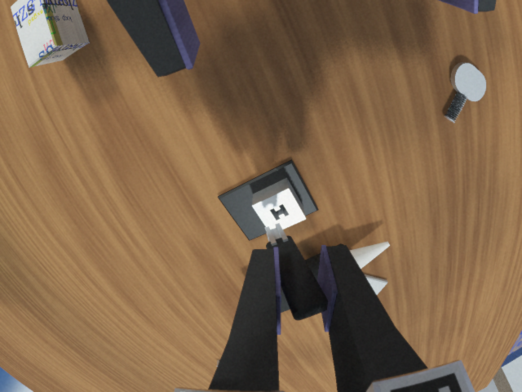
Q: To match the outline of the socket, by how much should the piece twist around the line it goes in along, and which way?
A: Anticlockwise, 16°.

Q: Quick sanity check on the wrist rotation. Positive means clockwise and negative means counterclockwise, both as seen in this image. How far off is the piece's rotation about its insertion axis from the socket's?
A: 16°

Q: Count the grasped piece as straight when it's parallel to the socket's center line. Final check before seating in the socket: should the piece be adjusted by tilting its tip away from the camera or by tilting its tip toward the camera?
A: It should be adjusted by tilting its tip 5° toward the camera.

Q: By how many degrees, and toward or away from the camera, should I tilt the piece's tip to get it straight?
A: 5 degrees, toward the camera.

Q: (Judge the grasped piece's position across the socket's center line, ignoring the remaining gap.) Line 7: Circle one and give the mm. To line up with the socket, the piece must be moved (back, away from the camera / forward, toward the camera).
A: Forward, toward the camera, 1.0 mm

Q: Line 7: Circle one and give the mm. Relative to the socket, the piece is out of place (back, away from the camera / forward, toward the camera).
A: Back, away from the camera, 1.0 mm

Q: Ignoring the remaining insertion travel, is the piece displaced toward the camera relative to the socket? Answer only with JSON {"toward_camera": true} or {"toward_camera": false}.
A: {"toward_camera": false}

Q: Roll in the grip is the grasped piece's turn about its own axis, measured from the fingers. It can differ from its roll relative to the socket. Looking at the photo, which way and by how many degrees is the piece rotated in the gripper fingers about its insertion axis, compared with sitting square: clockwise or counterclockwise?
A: counterclockwise, 12°

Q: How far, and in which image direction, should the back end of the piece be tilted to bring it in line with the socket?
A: 13° to the left

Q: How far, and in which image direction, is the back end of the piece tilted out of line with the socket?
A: 13° to the right

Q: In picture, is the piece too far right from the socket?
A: No
